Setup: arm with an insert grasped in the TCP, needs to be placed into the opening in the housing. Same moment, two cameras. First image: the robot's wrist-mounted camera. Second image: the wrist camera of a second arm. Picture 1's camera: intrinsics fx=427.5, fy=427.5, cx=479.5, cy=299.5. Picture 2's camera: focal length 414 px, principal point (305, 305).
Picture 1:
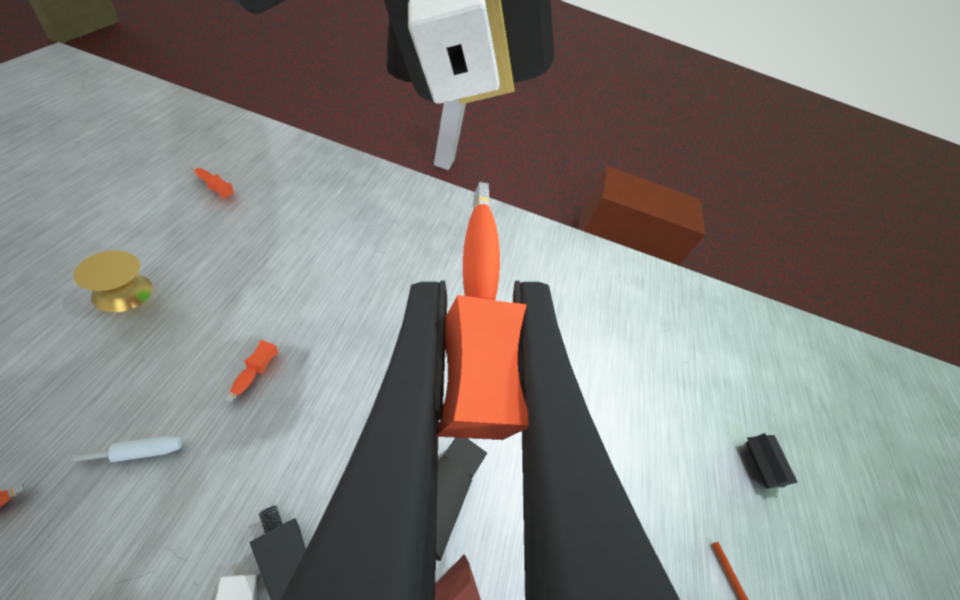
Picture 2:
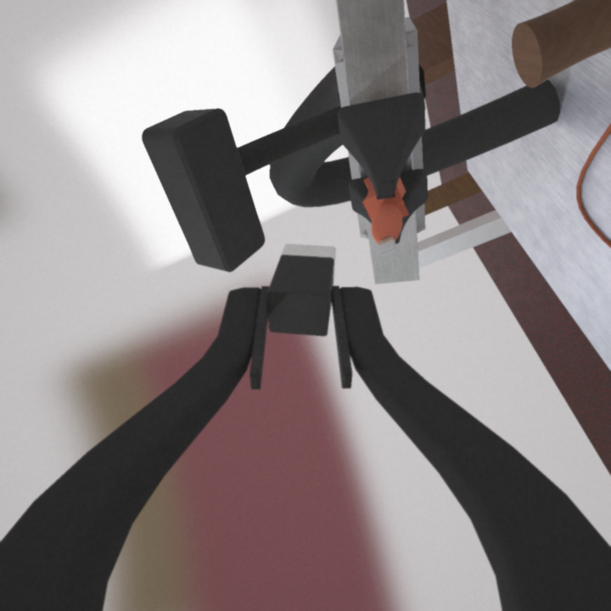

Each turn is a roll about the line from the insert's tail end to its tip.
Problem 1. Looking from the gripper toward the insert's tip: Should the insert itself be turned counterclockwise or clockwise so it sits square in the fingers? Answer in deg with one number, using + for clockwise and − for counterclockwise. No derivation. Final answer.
-17

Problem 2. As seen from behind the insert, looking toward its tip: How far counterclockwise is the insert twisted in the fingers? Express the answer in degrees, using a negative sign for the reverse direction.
-17

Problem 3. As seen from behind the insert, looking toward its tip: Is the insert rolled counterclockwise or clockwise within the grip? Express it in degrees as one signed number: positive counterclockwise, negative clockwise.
-17
